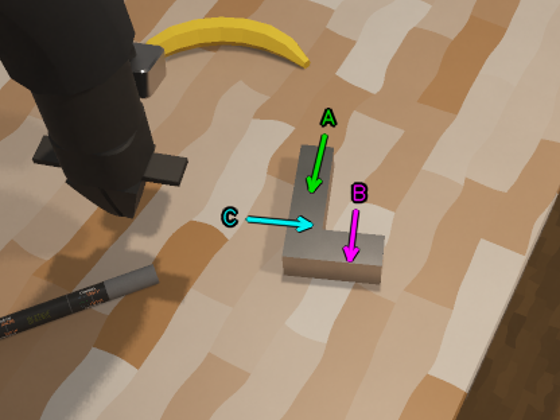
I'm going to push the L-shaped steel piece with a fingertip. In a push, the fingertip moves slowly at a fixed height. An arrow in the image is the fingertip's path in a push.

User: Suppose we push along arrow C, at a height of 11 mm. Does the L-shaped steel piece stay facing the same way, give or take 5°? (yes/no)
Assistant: yes
